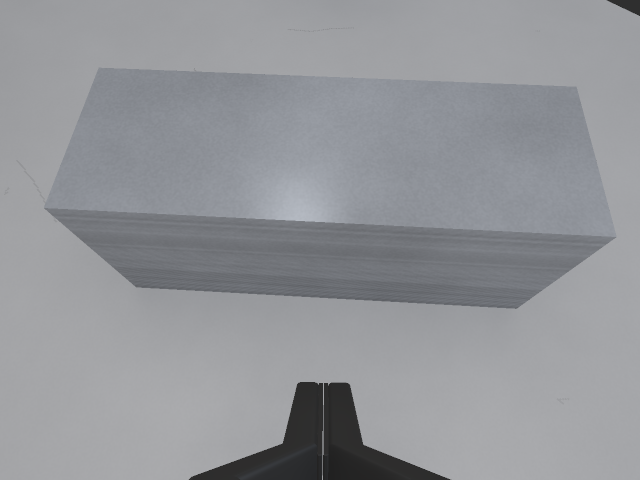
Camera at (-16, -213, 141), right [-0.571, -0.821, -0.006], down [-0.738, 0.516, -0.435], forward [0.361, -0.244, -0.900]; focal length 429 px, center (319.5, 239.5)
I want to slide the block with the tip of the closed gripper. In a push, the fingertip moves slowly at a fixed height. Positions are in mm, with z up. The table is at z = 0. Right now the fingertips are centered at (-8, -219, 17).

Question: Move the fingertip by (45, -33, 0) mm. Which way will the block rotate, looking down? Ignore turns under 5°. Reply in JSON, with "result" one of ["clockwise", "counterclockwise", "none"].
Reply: {"result": "none"}

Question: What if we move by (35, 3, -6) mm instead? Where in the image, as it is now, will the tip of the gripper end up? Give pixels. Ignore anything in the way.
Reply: (249, 315)

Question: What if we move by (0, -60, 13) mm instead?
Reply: (499, 272)
